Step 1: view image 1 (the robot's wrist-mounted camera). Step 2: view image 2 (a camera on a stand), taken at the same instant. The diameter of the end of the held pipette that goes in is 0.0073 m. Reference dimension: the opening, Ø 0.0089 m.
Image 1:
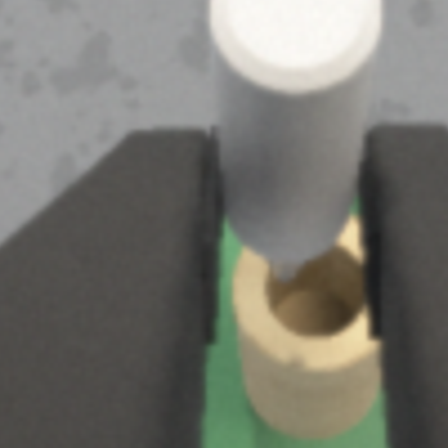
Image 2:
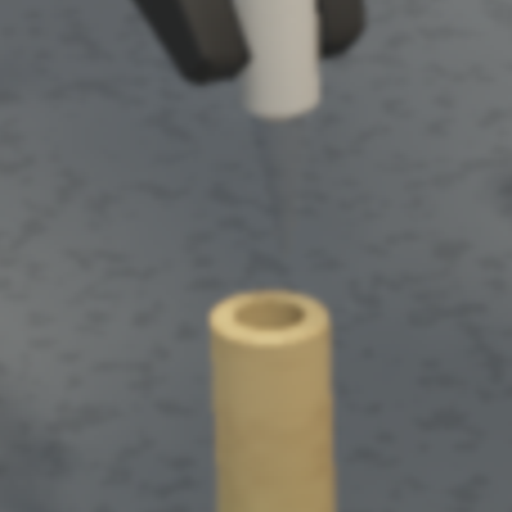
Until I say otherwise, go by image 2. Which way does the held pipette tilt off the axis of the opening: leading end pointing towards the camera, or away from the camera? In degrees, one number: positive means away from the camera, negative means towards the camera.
1.5
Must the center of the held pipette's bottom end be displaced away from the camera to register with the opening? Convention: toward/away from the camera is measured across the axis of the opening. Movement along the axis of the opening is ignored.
No
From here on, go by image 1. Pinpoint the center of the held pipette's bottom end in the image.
(284, 272)
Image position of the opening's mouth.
(316, 288)
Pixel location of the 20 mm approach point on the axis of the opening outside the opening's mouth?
(319, 228)
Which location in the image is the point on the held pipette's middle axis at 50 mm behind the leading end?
(294, 49)
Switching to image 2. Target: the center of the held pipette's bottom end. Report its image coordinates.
(285, 253)
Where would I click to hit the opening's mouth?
(269, 315)
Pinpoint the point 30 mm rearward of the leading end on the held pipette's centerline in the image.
(276, 27)
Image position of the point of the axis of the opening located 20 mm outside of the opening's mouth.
(263, 165)
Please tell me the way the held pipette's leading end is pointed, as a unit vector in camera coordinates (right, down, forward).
[0.11, 0.93, 0.35]
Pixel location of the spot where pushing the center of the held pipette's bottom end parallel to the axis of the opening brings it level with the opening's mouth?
(287, 309)
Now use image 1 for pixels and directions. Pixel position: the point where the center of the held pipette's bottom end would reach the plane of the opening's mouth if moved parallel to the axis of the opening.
(284, 293)
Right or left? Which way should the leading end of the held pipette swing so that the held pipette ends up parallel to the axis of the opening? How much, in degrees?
Right, 0.9°
